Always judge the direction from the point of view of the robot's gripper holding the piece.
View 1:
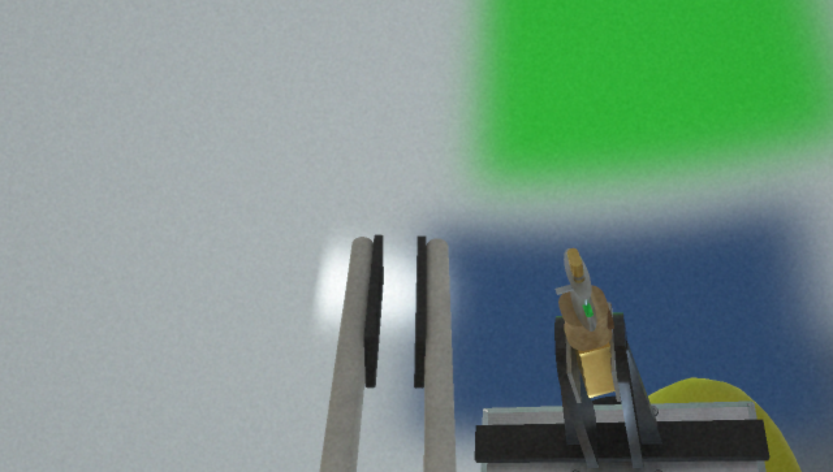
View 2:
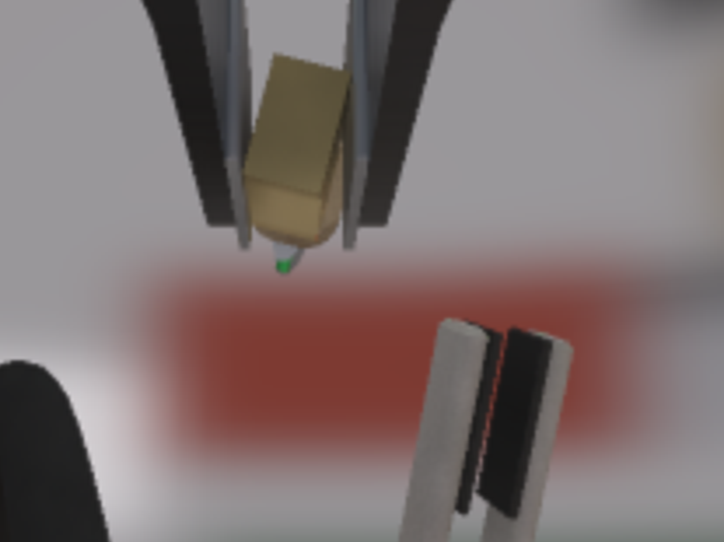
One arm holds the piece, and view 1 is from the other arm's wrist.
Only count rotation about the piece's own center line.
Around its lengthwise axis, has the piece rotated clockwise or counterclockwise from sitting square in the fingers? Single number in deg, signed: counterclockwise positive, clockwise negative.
-14
